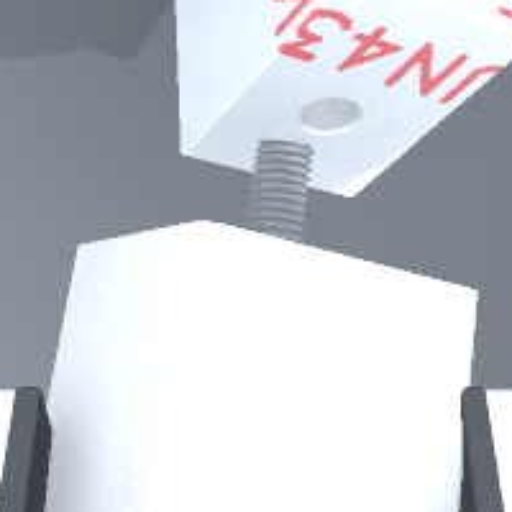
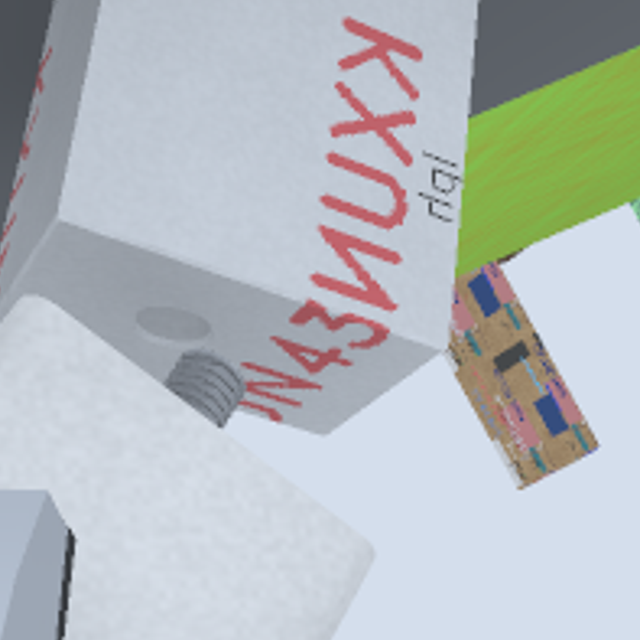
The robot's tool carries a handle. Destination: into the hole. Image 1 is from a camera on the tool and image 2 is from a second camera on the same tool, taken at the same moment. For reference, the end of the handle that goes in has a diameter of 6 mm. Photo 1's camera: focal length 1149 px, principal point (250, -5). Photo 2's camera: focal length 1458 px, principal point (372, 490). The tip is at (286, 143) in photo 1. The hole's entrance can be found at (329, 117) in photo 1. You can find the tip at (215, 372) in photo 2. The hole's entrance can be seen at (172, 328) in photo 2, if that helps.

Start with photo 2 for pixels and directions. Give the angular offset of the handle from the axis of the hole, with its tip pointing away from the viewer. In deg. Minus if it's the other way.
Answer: 9

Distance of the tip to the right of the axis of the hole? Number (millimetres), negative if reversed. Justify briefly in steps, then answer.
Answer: Tip at (215, 372), hole at (172, 328)
Gap along the axis ≈ 6.6 mm
Pushed straight in, it lands at (226, 299)
Its miss has a component of 48.8 px to the right
Scale that way ≈ 12.08 px/mm
Offset = 48.8 / 12.08 = 4.0 mm
=> 4.0

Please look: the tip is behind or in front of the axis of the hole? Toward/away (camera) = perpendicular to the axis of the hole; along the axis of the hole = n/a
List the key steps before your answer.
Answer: Photo 2: tip at (215, 372), hole at (172, 328)
Photo 1: tip at (286, 143), hole at (329, 117)
Let g be the gap along the axis, d the offset away from photo 2's camera, and s the offset to the right in photo 2
s ≈ 4.0 mm
In photo 2 it looks 2.9 mm out along the axis: 0.89 g + 0.45 d - 0.01 s = 2.9
In photo 1 it looks -4.8 mm across the axis (right is positive): 0.94 d + 0.35 s = -4.8
Solving: g = 6.6 mm, d = -6.6 mm
=> In front

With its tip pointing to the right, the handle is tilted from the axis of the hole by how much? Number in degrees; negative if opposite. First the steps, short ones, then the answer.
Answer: Tip at (215, 372)
10 mm back along its center line: (153, 465)
If it were straight, that would be at (197, 488)
The difference has a component of 46.7 px to the left
At about 13.12 px/mm, that's 46.7 / 13.12 = 3.6 mm
Its back end leans asin(3.6 / 10) = 21° that way, so its tip points to the right
=> 21
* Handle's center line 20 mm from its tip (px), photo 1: (257, 345)
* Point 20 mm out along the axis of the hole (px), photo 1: (353, 284)
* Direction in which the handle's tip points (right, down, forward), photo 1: [0.15, -0.92, 0.37]
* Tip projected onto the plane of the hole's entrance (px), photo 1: (280, 91)
